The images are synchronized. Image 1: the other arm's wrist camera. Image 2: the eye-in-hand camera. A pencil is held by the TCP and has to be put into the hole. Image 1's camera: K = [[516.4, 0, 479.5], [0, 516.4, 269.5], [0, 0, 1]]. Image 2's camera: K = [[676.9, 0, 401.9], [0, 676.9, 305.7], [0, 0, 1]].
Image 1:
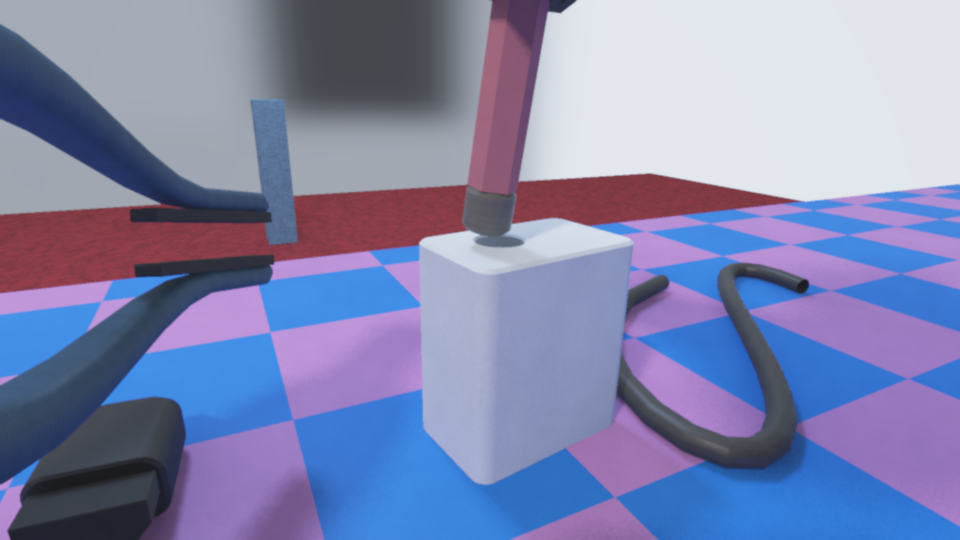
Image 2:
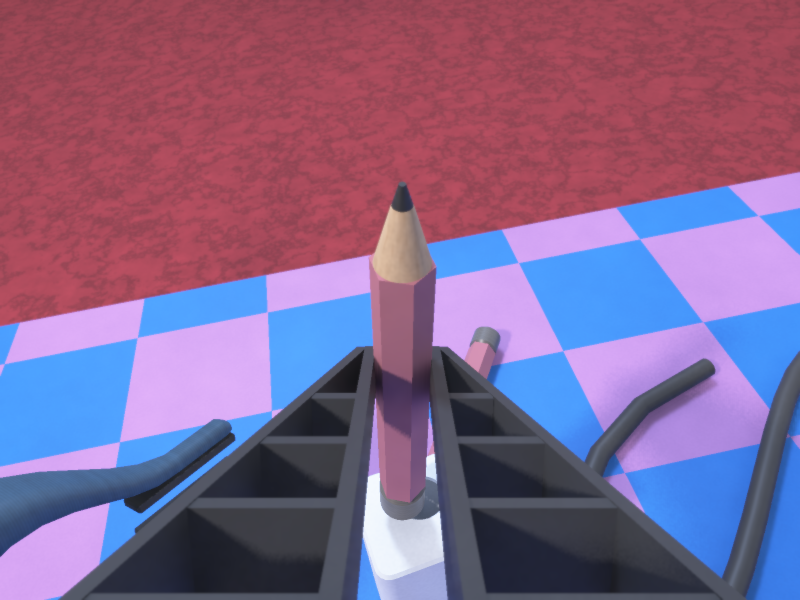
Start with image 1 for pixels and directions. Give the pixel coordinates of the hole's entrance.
(499, 240)
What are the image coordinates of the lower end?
(485, 229)
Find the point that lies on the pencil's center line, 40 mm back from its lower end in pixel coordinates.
(517, 23)
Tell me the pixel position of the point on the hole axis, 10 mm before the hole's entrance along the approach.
(501, 195)
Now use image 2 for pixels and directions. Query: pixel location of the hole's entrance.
(420, 497)
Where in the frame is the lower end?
(402, 501)
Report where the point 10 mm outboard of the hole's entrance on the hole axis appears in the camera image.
(417, 473)
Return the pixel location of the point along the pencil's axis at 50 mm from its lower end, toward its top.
(402, 372)
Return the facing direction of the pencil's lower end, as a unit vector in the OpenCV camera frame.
[0.00, 0.68, 0.74]
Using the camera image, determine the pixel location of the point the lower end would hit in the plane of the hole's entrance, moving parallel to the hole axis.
(403, 508)
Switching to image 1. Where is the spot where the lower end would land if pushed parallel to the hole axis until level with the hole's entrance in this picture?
(485, 244)
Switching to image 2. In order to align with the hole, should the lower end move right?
yes
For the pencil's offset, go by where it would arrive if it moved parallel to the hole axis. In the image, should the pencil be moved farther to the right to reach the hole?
Yes
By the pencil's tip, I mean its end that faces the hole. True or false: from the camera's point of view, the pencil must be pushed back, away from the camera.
True
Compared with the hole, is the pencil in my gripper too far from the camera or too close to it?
It's too close to the camera.
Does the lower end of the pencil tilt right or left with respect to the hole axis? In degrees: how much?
left, 5 degrees
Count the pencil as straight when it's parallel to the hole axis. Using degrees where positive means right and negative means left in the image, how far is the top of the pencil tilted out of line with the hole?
5°
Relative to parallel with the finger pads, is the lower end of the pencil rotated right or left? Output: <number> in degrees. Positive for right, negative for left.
0
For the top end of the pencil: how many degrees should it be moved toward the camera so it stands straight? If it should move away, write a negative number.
-6°
